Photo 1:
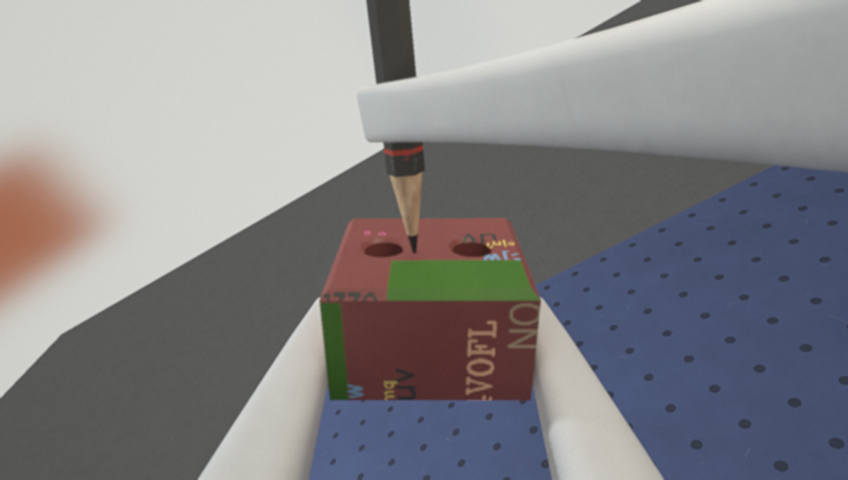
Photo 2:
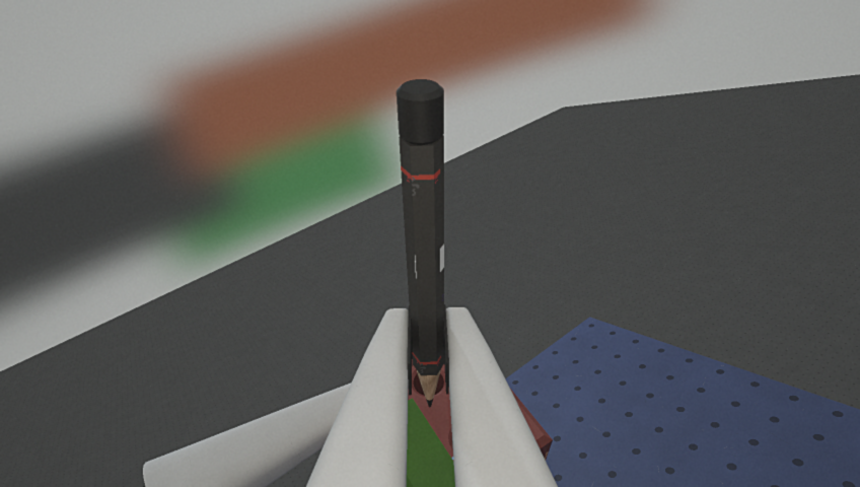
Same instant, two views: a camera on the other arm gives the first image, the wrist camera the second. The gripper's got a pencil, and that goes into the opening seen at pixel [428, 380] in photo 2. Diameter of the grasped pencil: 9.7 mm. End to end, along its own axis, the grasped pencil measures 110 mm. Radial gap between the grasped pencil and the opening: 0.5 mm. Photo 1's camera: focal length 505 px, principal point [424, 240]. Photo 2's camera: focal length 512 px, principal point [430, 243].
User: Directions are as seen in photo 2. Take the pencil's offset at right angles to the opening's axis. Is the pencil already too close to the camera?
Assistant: Yes
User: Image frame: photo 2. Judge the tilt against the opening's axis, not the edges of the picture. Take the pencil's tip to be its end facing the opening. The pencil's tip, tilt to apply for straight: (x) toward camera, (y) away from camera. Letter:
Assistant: y
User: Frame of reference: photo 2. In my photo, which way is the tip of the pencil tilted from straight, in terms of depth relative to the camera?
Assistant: Toward the camera
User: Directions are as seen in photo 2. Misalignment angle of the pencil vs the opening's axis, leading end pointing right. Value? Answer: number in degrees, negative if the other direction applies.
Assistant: 0
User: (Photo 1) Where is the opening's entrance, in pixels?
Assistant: [383, 247]
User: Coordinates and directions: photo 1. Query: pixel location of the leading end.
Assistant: [414, 252]
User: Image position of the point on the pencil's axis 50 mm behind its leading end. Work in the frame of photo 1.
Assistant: [393, 54]
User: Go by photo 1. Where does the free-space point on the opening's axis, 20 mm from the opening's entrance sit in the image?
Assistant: [380, 177]
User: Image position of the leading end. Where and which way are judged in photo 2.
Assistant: [429, 406]
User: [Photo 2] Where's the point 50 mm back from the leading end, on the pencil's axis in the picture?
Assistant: [426, 299]
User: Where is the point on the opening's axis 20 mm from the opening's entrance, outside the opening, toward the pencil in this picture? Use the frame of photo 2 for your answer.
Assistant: [428, 347]
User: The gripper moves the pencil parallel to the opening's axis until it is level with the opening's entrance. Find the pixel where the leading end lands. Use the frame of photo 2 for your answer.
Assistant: [429, 406]
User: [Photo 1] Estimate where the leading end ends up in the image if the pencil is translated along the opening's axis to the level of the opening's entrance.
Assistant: [414, 254]
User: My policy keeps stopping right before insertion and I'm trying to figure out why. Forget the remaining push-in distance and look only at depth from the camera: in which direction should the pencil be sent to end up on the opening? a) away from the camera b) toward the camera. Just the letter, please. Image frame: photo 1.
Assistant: a
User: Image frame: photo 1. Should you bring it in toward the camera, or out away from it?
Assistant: Out away from it
